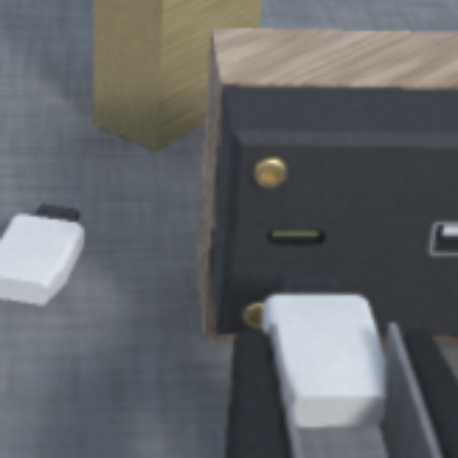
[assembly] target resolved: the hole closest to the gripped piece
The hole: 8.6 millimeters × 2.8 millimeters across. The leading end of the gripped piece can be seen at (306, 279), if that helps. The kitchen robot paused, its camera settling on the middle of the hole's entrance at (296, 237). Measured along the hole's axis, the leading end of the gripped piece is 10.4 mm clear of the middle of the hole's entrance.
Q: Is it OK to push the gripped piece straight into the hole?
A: Yes. It's lined up and straight, so guide it straight in.
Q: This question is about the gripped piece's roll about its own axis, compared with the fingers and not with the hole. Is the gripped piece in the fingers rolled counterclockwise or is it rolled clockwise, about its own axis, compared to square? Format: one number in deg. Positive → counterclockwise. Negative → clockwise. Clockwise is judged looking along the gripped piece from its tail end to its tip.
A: 0
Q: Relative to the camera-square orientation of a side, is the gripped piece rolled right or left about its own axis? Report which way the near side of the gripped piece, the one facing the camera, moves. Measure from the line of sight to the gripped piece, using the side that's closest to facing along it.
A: Right
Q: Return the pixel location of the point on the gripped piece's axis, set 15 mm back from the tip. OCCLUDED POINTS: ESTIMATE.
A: (323, 350)
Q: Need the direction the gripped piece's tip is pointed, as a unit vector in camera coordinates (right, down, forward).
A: [-0.06, -0.44, 0.90]
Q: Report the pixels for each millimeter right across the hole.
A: 6.9
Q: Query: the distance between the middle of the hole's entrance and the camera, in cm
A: 17.6 cm
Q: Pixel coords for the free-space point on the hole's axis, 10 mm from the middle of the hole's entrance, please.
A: (306, 278)
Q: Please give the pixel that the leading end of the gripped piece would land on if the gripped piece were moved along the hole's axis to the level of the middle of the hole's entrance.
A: (296, 237)
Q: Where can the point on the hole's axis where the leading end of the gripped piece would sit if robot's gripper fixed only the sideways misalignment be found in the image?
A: (306, 279)
